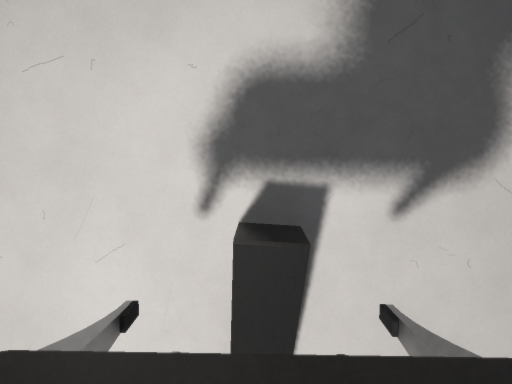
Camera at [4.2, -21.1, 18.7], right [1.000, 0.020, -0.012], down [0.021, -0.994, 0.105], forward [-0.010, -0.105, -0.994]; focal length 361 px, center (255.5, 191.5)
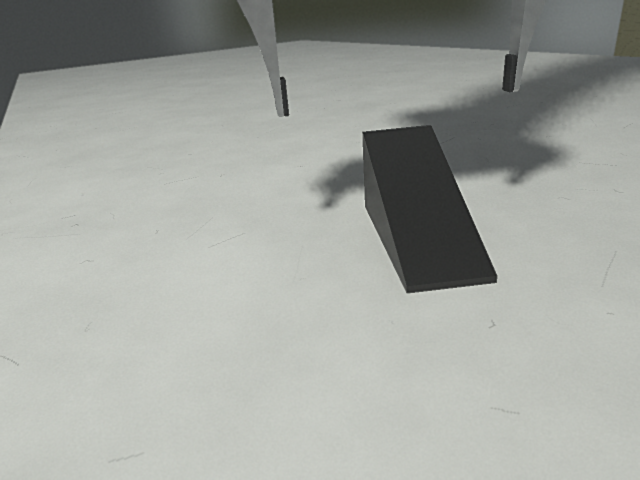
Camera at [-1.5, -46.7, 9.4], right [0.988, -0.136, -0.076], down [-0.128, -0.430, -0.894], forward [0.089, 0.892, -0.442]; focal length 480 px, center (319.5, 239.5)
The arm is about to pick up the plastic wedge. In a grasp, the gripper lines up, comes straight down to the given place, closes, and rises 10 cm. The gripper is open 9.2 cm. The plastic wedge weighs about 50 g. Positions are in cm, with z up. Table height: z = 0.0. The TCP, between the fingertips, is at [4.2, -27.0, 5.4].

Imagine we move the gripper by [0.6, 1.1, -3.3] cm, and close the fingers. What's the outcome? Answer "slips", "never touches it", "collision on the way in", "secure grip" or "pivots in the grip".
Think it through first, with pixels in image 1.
Open fingertips: [176, 255] and [370, 258]
Their height above the table: 2.1 cm
Way in: clear.
The fingers overlap it by 1.5 cm from their tips.
Width at the pads: 3.2 cm
Once gripped, the pads press on it about 5° from head-on.
Weight: about 50 g
Center of mass: [266, 286], 1.8 cm horizontally from the middle of where it's gripped
The pads can hold that.
Answer: secure grip

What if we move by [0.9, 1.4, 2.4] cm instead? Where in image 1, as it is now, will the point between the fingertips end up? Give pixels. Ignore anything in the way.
[287, 299]

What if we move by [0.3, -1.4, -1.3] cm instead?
[266, 328]

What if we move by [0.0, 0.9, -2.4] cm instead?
[259, 266]
